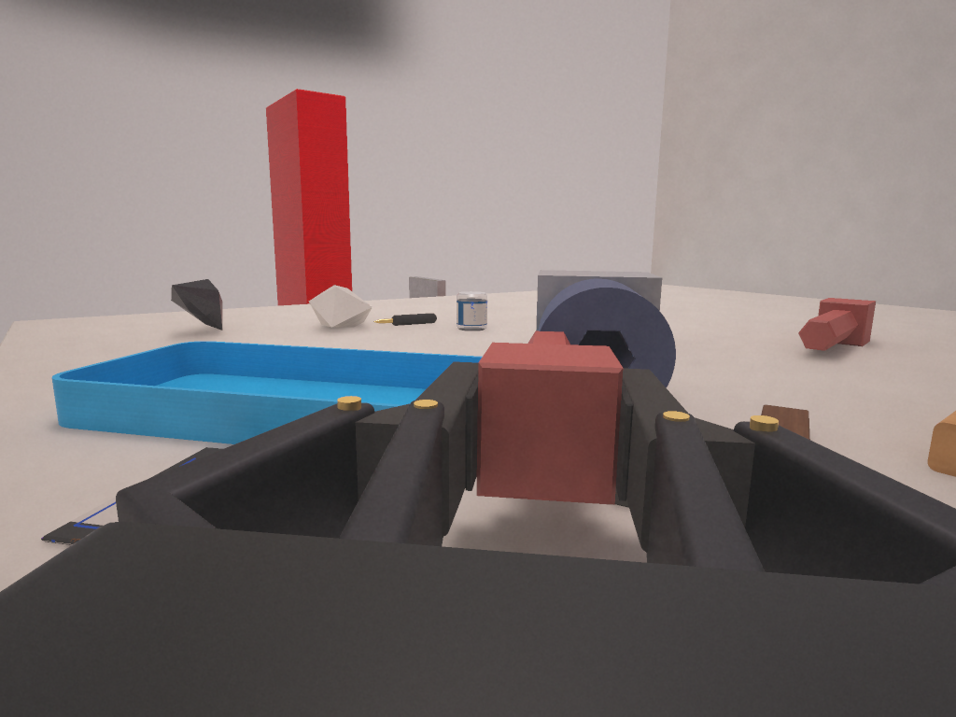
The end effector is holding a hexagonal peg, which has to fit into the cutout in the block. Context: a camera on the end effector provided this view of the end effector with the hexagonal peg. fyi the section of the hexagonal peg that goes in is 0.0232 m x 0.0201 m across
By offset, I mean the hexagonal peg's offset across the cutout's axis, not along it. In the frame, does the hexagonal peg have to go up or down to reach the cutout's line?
It has to go down in the frame.

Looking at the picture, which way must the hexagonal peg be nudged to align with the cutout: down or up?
Down

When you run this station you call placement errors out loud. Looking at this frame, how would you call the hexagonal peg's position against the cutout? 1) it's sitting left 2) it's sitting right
1

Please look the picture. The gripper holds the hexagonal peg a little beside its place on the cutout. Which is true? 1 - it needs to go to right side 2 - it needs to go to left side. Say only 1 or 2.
1

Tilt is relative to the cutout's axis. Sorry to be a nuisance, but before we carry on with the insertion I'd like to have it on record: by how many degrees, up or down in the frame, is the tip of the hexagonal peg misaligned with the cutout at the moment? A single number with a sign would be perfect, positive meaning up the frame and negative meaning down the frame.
-2°

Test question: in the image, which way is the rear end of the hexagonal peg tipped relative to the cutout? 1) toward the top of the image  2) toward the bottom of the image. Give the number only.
1

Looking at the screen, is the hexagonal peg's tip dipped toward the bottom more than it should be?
Yes
